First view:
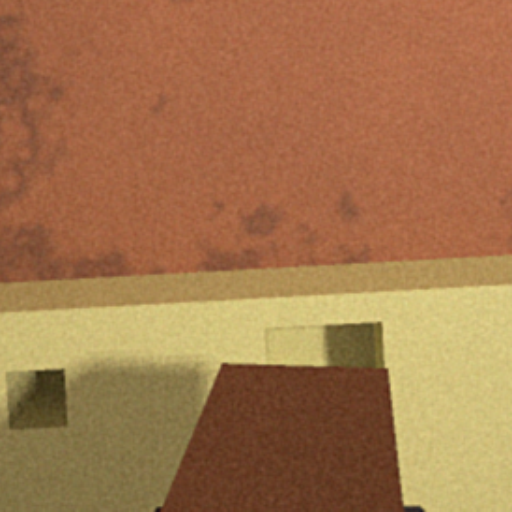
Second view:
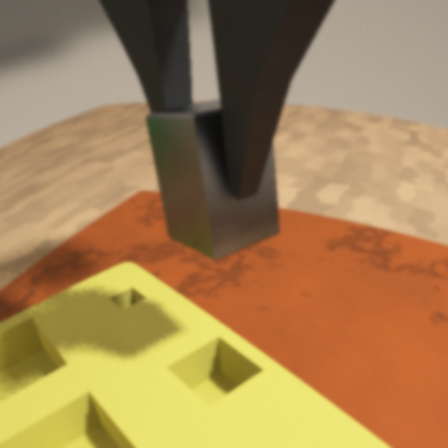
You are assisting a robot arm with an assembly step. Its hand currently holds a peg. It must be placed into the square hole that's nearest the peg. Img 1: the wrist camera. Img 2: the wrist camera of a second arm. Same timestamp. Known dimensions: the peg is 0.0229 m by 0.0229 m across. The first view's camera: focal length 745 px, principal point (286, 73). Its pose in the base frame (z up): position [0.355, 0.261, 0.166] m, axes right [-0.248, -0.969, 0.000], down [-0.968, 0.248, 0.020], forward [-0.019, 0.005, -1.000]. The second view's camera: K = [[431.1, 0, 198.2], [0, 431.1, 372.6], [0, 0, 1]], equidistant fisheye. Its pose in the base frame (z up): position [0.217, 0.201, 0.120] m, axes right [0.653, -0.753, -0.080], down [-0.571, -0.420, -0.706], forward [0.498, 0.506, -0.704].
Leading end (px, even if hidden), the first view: (305, 443)
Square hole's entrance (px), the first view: (326, 383)
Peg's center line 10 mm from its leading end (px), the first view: (300, 486)
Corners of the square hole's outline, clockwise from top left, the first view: (264, 328), (382, 321), (388, 438), (270, 445)
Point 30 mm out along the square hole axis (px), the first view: (336, 467)
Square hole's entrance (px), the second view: (214, 368)
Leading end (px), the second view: (223, 237)
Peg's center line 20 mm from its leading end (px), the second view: (214, 171)
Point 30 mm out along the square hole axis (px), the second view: (208, 293)
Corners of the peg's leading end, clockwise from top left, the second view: (173, 240), (229, 218), (275, 236), (216, 261)
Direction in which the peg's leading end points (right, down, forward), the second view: [0.14, 0.74, 0.65]
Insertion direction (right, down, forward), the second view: [0.08, 0.71, 0.70]
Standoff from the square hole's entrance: 42.2 mm
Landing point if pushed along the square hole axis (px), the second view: (229, 347)
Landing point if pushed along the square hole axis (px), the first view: (299, 332)
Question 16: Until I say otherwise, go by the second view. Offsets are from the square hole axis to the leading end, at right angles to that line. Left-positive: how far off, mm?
-5.3 mm
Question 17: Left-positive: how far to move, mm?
5.3 mm
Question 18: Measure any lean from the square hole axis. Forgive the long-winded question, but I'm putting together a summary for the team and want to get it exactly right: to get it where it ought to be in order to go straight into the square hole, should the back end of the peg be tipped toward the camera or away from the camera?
Toward
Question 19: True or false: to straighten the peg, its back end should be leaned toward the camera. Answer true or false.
true
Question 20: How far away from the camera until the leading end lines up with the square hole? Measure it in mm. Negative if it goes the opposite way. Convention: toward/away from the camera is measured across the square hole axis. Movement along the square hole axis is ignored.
-10.0
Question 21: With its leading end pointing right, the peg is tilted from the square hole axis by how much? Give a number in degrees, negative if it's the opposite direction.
3.7
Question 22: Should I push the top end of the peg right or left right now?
Right
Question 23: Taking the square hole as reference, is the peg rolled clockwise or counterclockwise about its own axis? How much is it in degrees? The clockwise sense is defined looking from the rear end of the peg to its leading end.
2.9° clockwise
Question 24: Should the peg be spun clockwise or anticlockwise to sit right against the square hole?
anticlockwise
